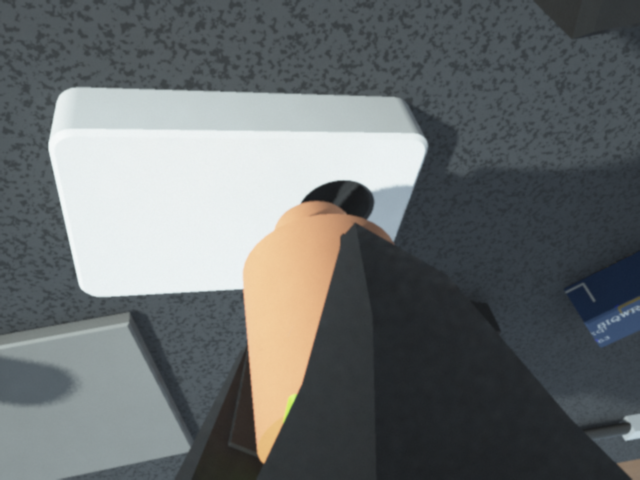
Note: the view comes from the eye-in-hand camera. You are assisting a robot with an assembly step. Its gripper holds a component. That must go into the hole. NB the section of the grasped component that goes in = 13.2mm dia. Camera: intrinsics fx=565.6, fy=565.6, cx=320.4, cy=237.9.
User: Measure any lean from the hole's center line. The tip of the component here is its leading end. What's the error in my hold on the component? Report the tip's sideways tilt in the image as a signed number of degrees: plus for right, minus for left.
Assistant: 2°

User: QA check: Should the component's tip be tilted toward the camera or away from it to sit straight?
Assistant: The tip should be tilted 2° toward the camera.

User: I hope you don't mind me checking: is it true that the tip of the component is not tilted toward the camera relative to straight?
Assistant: Yes

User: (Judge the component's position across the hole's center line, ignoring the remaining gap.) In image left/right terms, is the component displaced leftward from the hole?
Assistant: Yes

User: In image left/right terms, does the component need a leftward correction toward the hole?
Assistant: No

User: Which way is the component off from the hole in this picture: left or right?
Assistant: left

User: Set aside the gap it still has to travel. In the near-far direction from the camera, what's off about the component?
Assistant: It's too near the camera.

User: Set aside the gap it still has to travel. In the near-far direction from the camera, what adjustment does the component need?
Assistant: Move it farther from the camera.
